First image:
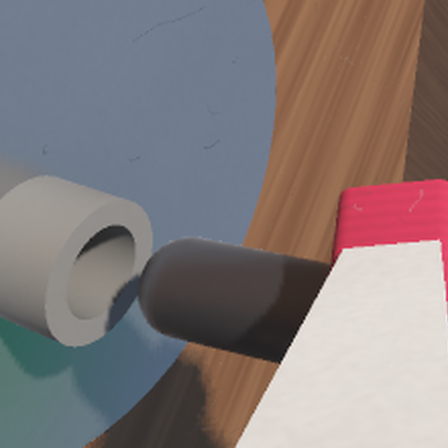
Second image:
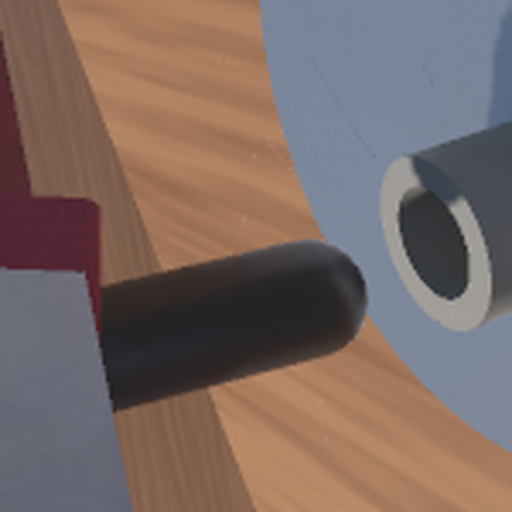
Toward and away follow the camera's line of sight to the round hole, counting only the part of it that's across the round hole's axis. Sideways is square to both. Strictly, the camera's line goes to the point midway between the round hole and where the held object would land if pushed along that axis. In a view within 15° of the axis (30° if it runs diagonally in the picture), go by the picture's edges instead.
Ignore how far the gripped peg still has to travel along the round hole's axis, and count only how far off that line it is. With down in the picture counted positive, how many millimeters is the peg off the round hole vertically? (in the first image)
-0.8 mm

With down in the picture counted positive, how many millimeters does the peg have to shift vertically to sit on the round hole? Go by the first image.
0.8 mm

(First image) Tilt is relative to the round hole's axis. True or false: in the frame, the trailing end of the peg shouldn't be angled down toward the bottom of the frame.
False

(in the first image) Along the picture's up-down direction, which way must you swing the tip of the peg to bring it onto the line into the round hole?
Upward

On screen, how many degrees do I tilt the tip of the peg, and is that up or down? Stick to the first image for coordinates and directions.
5.8°, up

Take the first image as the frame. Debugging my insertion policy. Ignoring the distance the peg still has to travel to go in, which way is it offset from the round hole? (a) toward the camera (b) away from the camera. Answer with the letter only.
a

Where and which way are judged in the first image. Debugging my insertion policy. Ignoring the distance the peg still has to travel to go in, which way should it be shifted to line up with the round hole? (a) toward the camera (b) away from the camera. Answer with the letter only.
b

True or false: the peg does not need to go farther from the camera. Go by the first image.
False

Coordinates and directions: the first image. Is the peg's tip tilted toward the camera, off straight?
Yes.

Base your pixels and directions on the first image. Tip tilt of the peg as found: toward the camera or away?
As found, the tip is tilted 3.5° toward the camera.

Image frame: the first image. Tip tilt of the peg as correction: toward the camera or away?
As correction, the tip should be tilted 3.5° away from the camera.
